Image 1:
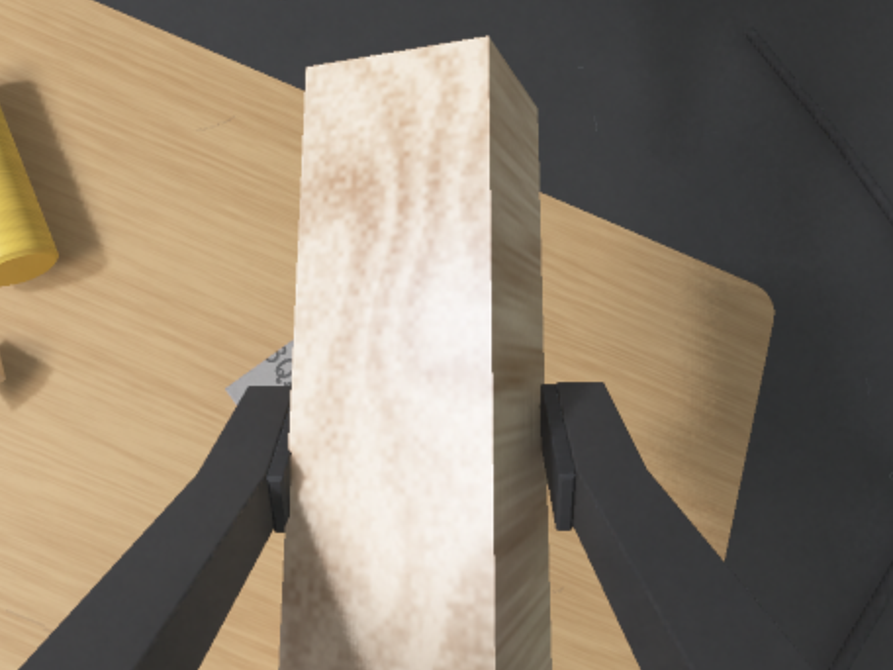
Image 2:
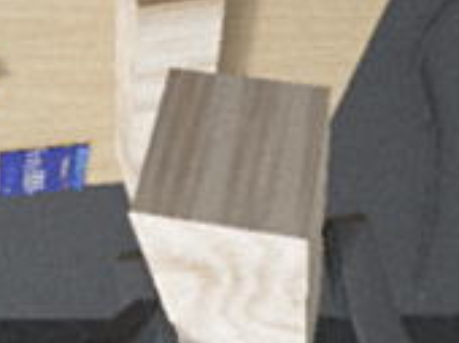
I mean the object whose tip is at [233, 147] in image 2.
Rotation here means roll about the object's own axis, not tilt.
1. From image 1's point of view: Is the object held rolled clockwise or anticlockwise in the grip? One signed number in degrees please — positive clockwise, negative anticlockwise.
-20
